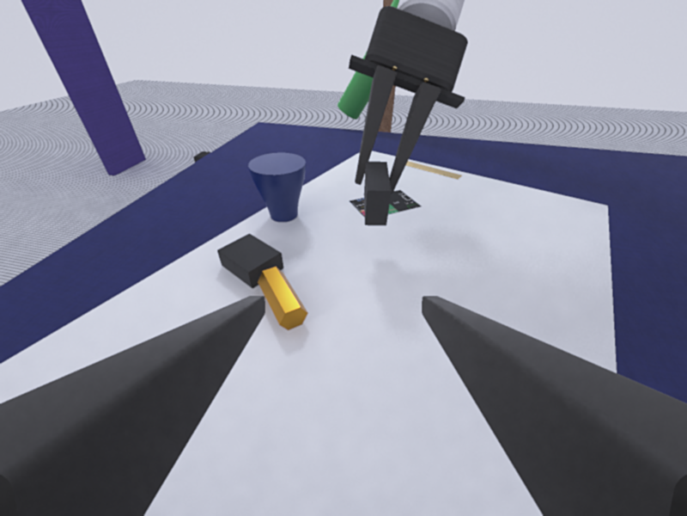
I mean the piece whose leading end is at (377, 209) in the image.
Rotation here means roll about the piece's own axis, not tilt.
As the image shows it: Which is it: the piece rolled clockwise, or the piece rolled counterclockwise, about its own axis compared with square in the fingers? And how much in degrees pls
15° counterclockwise
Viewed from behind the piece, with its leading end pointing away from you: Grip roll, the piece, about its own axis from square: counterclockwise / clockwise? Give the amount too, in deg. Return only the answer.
15° clockwise
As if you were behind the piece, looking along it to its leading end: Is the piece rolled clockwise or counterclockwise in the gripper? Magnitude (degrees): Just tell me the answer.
15° clockwise
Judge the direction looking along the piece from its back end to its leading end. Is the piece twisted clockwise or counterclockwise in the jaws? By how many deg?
15° clockwise
